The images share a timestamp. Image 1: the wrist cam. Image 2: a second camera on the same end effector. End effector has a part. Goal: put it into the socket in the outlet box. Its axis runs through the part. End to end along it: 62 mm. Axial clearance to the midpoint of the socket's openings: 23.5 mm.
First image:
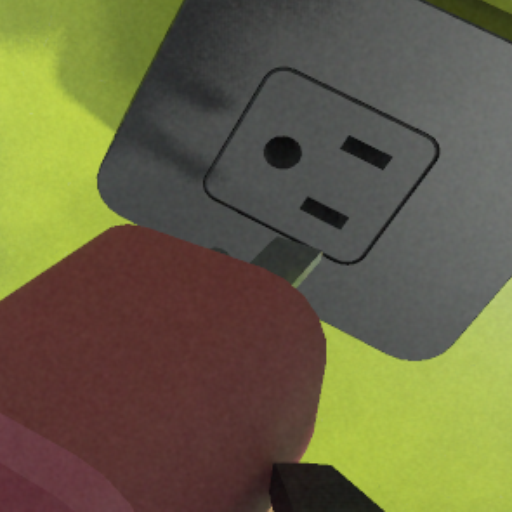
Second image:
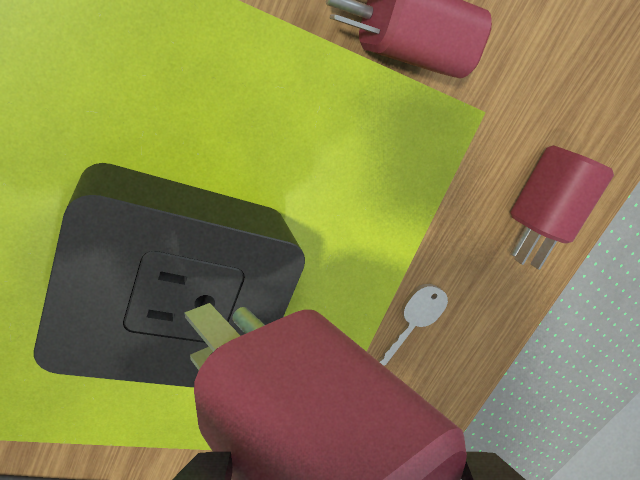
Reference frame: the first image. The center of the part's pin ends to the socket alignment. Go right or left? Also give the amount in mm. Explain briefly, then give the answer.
Tip at (258, 274), socket at (315, 169)
Gap along the axis ≈ 23.5 mm
Pushed straight in, it lands at (261, 199)
Its miss has a component of 54.1 px left
Scale that way ≈ 6.32 px/mm
Offset = 54.1 / 6.32 = 8.6 mm
So: 8.6 mm right

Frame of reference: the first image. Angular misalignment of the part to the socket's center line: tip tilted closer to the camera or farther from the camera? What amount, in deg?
6 degrees farther

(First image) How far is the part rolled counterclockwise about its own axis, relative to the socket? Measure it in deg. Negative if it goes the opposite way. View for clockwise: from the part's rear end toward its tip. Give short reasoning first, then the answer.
Across its tip, its midline runs from (205, 256) to (314, 295)
Matched to the socket, that would run from (211, 239) to (307, 312)
So it's rolled about 22° counterclockwise
So: 22

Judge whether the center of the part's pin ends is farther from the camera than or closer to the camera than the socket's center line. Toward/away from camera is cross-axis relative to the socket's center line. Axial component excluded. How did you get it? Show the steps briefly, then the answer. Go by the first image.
The first image: tip at (258, 274), socket at (315, 169)
The second image: tip at (218, 322), socket at (184, 300)
Let g be the gap along the axis, d the offset away from the first image's camera, and s the offset to the right in the first image
s ≈ -8.6 mm
In the first image it looks 14.7 mm out along the axis: 0.42 g + 0.9 d + 0.06 s = 14.7
In the second image it looks 6.4 mm out along the axis: 0.53 g - 0.83 d + 0.14 s = 6.4
Solving: g = 23.6 mm, d = 5.9 mm
So: Farther

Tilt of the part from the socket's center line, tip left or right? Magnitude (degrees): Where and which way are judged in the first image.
20 degrees right

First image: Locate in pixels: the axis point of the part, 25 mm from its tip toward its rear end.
(177, 356)

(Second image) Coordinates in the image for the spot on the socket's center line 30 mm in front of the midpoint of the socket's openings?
(191, 368)

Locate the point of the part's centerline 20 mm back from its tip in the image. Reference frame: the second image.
(262, 371)

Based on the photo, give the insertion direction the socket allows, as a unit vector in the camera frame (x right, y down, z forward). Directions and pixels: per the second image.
[-0.28, -0.43, 0.86]

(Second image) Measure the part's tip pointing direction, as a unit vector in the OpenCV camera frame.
[-0.61, -0.41, 0.68]

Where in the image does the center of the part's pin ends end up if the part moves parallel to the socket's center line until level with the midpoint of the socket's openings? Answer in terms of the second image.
(209, 275)

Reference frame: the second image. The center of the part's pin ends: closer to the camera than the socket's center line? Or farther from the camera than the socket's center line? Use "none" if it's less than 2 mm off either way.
Closer

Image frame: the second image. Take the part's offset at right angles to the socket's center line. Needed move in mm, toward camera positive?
-6.8 mm
